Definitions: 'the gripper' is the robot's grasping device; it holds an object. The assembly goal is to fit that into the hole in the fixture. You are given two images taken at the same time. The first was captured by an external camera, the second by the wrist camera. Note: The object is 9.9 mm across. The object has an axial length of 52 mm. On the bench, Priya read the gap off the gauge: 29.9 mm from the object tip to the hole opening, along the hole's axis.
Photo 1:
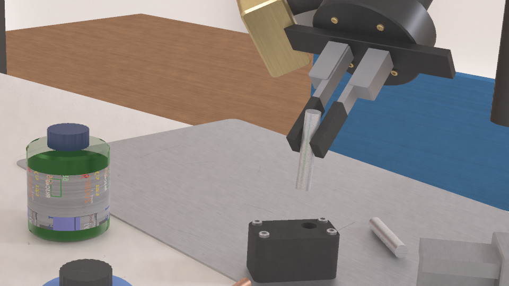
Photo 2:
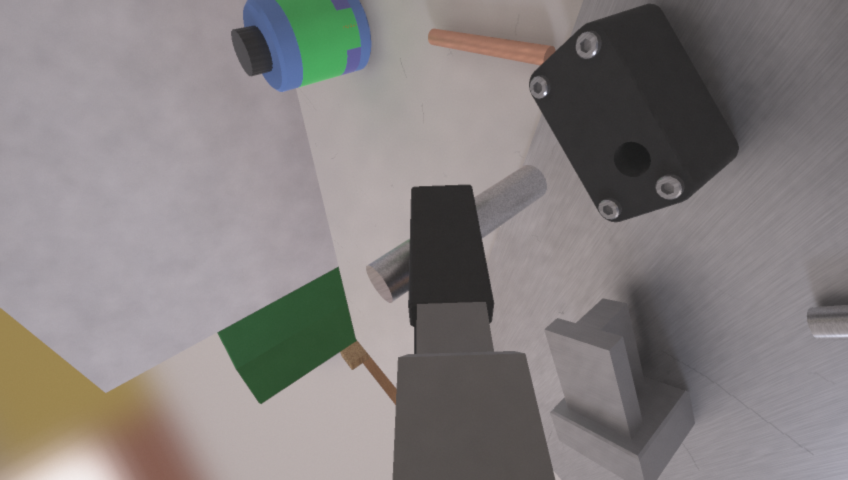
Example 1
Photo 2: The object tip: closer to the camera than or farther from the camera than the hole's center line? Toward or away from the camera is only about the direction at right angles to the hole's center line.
Farther
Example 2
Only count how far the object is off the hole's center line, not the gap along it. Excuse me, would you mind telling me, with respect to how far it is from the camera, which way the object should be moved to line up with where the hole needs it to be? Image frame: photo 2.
Nearer the camera
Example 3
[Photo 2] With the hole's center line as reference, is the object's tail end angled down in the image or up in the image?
Down
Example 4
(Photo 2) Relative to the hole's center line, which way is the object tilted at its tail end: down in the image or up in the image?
Down
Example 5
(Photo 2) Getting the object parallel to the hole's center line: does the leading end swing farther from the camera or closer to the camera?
Farther
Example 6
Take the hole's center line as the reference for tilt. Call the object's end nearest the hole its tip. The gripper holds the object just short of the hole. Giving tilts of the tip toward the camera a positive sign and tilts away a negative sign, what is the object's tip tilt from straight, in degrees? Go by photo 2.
+3°
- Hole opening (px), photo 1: (308, 225)
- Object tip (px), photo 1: (302, 188)
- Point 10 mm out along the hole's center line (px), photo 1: (310, 211)
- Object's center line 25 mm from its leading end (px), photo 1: (307, 151)
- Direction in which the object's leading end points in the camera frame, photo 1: [-0.11, 0.93, 0.34]
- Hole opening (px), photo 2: (631, 159)
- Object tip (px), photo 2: (532, 181)
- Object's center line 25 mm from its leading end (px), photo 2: (466, 225)
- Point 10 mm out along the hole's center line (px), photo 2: (612, 172)
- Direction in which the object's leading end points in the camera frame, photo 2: [0.76, -0.50, 0.41]
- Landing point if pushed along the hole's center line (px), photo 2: (593, 145)
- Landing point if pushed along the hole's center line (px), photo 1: (299, 231)
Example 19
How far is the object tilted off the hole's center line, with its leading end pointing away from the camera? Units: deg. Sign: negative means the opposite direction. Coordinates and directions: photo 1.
2
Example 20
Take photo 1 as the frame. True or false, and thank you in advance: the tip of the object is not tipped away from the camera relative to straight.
False
